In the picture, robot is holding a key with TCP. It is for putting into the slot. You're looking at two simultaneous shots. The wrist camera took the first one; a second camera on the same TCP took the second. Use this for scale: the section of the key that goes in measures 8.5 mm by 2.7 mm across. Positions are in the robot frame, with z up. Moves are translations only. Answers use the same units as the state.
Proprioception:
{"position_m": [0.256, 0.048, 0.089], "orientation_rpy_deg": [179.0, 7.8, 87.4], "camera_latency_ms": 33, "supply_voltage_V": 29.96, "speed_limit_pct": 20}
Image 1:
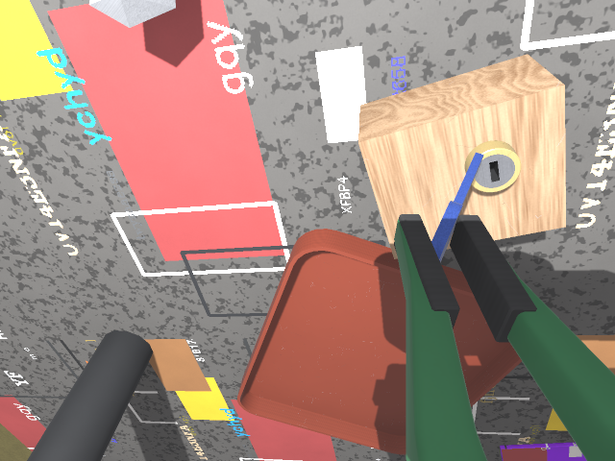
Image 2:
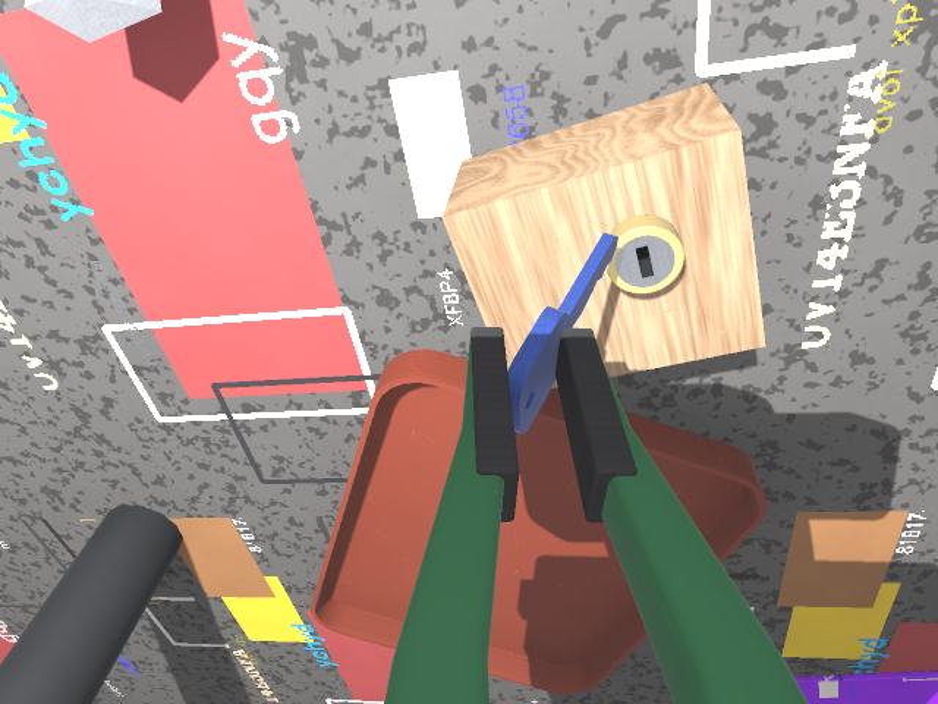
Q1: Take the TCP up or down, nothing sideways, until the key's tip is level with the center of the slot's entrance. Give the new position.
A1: [0.256, 0.048, 0.080]

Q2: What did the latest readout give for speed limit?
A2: 20%
